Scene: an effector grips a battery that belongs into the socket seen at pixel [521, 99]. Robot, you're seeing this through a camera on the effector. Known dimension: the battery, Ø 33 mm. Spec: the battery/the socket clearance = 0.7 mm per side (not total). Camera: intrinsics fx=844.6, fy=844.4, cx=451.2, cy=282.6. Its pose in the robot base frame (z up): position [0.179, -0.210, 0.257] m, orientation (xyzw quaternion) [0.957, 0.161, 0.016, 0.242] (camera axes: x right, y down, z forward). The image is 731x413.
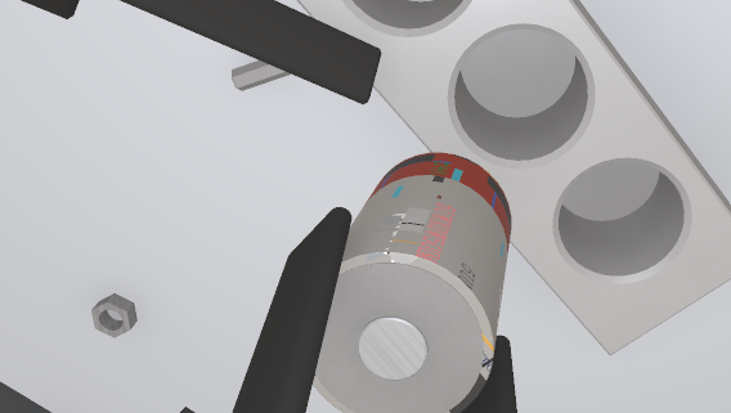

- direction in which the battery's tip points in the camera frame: [0.11, -0.40, 0.91]

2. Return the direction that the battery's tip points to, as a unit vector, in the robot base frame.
[0.09, -0.05, -1.00]
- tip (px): x=439, y=222
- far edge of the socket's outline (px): x=517, y=162
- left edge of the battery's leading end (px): x=369, y=217

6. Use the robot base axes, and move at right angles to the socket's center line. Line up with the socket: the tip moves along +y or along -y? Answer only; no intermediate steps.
+y

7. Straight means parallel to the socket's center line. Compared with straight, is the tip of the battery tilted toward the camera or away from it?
The tip is tilted 4.1° away from the camera.
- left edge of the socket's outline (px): x=454, y=96

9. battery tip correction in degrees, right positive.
-3.9
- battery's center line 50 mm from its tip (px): x=404, y=317

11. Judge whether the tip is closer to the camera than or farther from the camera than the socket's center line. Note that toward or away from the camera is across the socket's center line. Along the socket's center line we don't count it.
farther
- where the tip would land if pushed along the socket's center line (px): x=447, y=166

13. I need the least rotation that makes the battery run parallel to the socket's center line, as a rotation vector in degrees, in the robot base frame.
[3, 5, 0]
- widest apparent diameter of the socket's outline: 135 px
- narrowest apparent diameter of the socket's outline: 130 px
